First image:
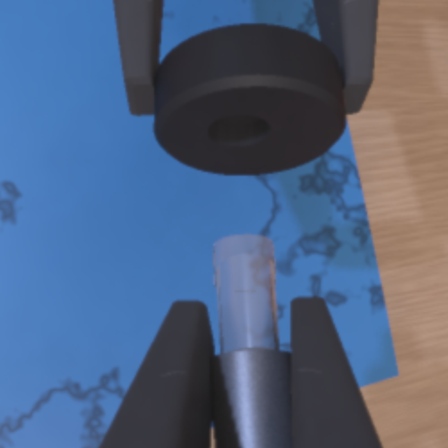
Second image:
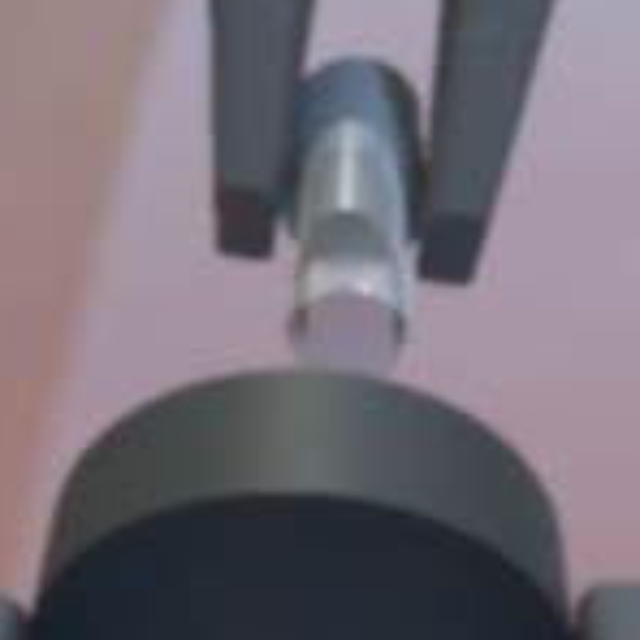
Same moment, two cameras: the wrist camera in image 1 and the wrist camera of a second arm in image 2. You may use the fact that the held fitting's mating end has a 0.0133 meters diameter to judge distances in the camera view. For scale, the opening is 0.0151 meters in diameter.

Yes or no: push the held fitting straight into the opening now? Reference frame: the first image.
Yes. It's lined up and straight, so push it straight in.
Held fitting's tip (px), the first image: (243, 244)
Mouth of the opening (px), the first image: (239, 131)
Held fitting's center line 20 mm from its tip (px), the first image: (248, 334)
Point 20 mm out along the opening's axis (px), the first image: (243, 208)
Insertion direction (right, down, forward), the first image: [-0.09, -0.92, 0.39]
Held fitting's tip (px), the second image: (348, 337)
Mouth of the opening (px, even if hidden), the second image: (337, 534)
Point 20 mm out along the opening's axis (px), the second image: (342, 392)
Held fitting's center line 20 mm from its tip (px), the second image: (352, 232)
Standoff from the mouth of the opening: 28 mm
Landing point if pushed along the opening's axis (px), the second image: (342, 531)
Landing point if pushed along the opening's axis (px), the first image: (237, 130)
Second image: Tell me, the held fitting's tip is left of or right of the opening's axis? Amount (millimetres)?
0 mm
